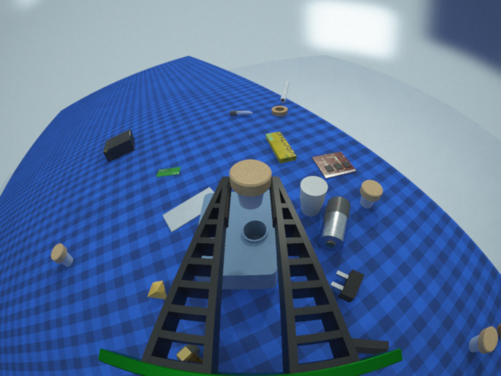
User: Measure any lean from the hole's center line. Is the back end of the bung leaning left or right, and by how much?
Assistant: Right, 6°
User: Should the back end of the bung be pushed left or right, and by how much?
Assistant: Left, 6°
